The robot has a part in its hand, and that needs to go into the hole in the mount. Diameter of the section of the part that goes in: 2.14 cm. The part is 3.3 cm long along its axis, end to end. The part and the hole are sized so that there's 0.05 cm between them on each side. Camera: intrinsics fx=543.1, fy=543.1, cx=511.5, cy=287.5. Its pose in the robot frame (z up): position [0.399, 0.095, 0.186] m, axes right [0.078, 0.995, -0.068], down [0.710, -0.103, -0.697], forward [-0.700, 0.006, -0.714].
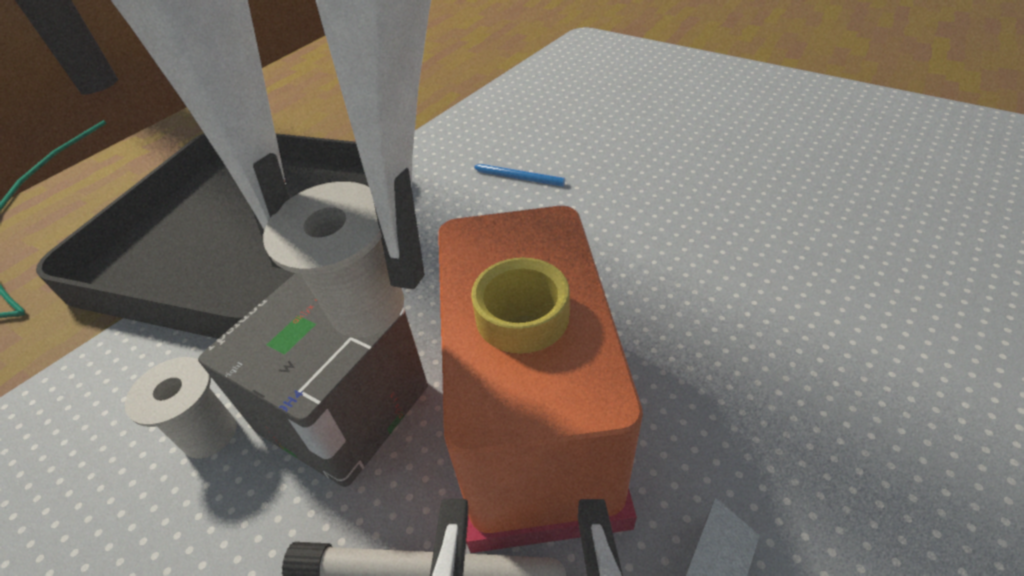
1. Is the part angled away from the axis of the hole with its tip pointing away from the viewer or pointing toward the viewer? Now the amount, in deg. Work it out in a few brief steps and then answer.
Tip at [366, 305]
30 mm back along its center line: [329, 230]
If it were straight, that would be at [334, 222]
The difference has a component of 6.1 px toward the viewer
At about 2.51 px/mm, that's 6.1 / 2.51 = 2.4 mm
Its top leans asin(2.4 / 30) = 5° that way, so its tip points away from the viewer
Final answer: Away, 5 deg

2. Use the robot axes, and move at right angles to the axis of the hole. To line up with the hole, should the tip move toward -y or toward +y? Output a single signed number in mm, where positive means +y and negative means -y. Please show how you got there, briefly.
Move to the right ≈ 43.7 mm, along [-0.17, 0.99, 0.00]
Move away from the viewer ≈ -2.9 mm, along [-0.99, -0.17, 0.00]
y: 43.7 × 0.99 + -2.9 × -0.17 = 43.8 mm
Final answer: 43.8

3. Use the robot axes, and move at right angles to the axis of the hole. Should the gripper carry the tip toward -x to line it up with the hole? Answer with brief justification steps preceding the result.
Move to the right ≈ 43.7 mm, along [-0.17, 0.99, 0.00]
Move away from the viewer ≈ -2.9 mm, along [-0.99, -0.17, 0.00]
x: 43.7 × -0.17 + -2.9 × -0.99 = -4.6 mm
Final answer: Yes

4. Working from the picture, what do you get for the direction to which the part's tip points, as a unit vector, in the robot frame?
[-0.09, 0.04, -1.00]

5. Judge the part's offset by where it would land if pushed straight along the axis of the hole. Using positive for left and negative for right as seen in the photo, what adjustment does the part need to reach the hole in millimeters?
-43.7 mm

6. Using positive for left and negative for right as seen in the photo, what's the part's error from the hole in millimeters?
+43.7 mm

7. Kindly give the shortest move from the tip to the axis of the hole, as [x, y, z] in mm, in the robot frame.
[-4.5, 43.6, 0.0]
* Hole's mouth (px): [520, 289]
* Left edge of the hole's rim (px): [483, 298]
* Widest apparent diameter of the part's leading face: 78 px
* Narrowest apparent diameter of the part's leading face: 56 px
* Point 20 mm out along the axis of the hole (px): [515, 238]

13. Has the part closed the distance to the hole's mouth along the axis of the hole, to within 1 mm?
No
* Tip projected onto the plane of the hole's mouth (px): [371, 316]
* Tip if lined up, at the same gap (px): [519, 278]
